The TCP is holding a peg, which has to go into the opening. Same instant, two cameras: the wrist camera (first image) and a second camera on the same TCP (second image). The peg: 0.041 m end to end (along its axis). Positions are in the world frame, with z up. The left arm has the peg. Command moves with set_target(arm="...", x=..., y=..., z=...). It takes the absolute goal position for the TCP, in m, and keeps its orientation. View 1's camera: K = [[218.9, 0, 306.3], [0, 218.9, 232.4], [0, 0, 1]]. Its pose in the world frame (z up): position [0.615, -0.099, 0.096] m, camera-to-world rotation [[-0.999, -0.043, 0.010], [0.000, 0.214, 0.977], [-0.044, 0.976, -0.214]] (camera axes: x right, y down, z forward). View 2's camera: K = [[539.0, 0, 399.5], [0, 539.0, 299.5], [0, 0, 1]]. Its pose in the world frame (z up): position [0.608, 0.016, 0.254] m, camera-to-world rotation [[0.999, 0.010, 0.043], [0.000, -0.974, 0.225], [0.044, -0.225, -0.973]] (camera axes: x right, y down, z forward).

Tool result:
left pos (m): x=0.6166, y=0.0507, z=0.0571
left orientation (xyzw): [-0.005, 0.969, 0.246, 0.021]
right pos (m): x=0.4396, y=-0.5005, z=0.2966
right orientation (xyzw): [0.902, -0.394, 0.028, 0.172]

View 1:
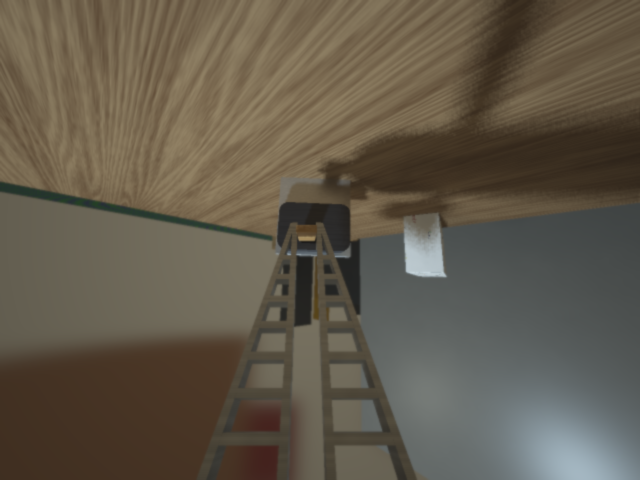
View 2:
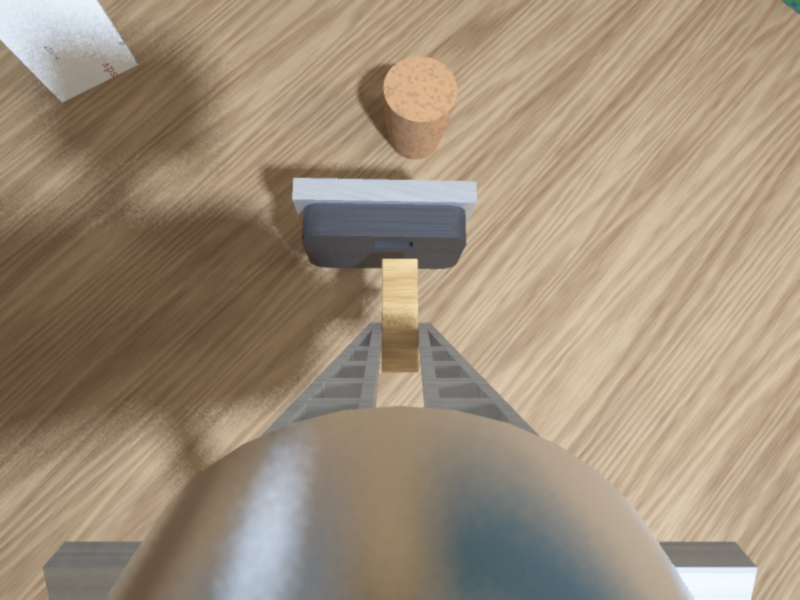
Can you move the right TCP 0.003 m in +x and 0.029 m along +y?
set_target(arm="right", x=0.4426, y=-0.4715, z=0.2966)

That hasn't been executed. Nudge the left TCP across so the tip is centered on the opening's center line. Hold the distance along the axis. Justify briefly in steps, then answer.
Now at x=0.6166, y=0.0507, z=0.0571
Move by x=-0.0024, y=0.0000, z=0.0001
x: 0.6166 - 0.0024 = 0.6142
y: 0.0507 + 0.0000 = 0.0507
z: 0.0571 + 0.0001 = 0.0572
Answer: set_target(arm="left", x=0.6142, y=0.0507, z=0.0572)
